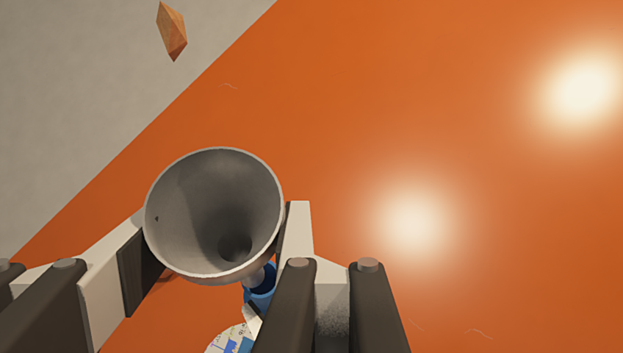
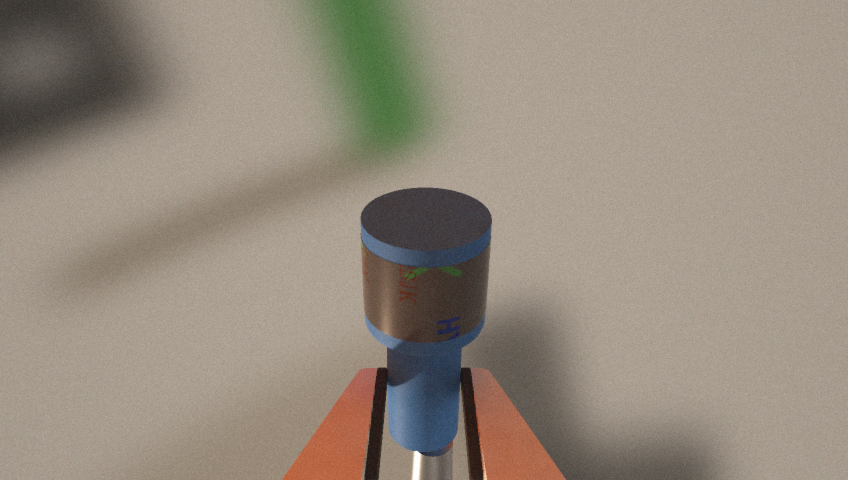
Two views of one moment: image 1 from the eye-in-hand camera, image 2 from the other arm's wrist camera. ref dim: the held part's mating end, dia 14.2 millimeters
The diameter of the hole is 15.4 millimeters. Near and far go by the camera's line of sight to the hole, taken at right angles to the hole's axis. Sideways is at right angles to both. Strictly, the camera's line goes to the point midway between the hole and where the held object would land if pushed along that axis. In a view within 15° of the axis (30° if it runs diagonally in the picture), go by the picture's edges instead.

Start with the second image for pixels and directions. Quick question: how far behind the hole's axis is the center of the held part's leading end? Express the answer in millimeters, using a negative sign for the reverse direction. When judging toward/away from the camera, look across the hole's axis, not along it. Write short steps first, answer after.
The second image: leading end at [432, 440], hole at [423, 425]
The first image: leading end at [251, 275], hole at [260, 277]
Let g be the gap along the axis, d the offset away from the second image's camera, and s the offset to the right in the second image
s ≈ 2.4 mm
In the second image it looks 3.9 mm out along the axis: 0.7 g - 0.72 d + 0.01 s = 3.9
In the first image it looks 3.0 mm out along the axis: 0.27 g + 0.94 d - 0.19 s = 3.0
Solving: g = 7.2 mm, d = 1.6 mm
So: +1.6
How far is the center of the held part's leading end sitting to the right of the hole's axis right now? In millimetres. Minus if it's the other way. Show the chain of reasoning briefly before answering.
Leading end at [432, 440], hole at [423, 425]
Gap along the axis ≈ 7.3 mm
Pushed straight in, it lands at [432, 420]
Its miss has a component of 9.2 px to the right
Scale that way ≈ 3.77 px/mm
Offset = 9.2 / 3.77 = 2.4 mm
So: +2.4
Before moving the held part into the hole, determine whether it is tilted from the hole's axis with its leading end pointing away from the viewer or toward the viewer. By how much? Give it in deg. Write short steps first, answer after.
Leading end at [432, 440]
10 mm back along its center line: [431, 465]
If it were straight, that would be at [431, 465]
The difference has a component of 0.0 px toward the viewer
At about 2.85 px/mm, that's 0.0 / 2.85 = 0.0 mm
Its back end leans asin(0.0 / 10) = 0° that way
So: 0°
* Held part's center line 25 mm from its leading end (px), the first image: [242, 258]
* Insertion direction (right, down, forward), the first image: [0.03, 0.45, 0.89]
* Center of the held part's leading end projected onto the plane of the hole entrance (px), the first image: [254, 278]
